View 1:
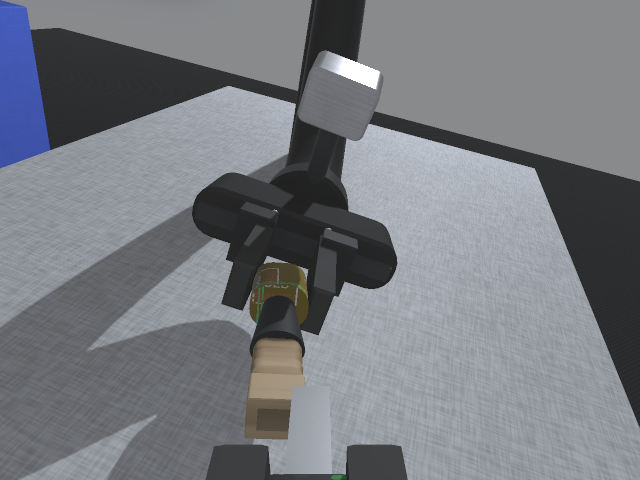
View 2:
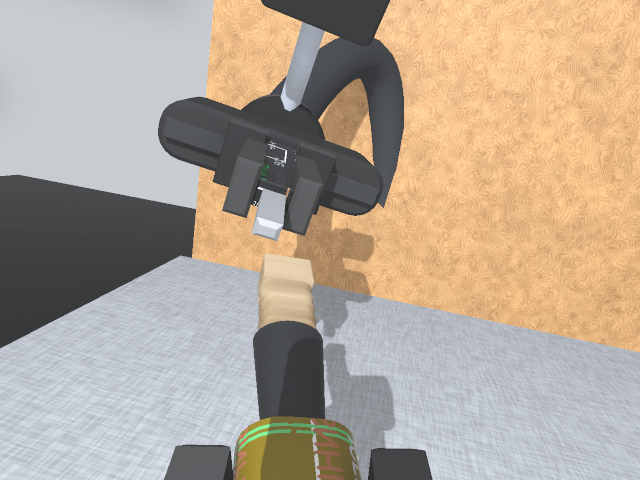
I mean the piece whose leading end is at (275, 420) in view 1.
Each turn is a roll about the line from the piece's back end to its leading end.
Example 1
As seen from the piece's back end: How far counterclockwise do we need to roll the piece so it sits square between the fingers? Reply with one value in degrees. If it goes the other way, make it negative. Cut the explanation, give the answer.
13

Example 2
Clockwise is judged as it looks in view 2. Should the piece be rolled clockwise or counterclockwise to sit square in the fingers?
counterclockwise

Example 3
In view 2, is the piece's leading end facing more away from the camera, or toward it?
away

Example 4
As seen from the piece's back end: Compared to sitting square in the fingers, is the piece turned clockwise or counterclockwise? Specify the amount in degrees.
clockwise, 13 degrees
